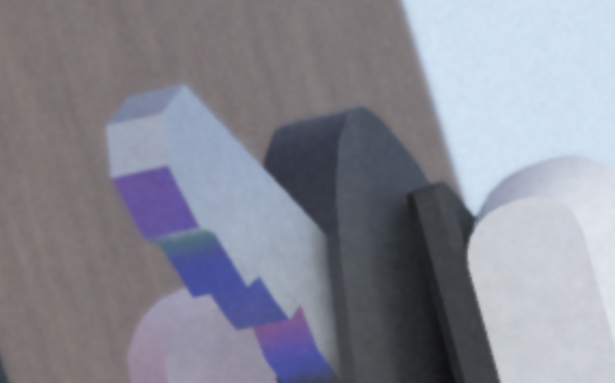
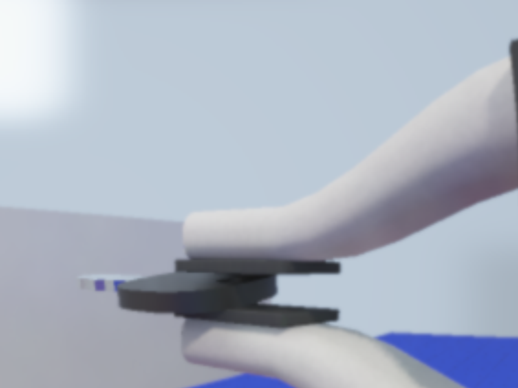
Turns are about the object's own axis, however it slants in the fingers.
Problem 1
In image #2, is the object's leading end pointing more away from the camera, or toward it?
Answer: Away

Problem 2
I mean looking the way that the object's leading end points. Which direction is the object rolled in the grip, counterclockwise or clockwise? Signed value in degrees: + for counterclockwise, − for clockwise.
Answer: 8

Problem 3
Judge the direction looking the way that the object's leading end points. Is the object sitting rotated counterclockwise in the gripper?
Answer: Yes

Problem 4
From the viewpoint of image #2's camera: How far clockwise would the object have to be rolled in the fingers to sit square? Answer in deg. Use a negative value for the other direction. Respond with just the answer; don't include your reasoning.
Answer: 8

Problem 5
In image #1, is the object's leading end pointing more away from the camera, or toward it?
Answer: Toward
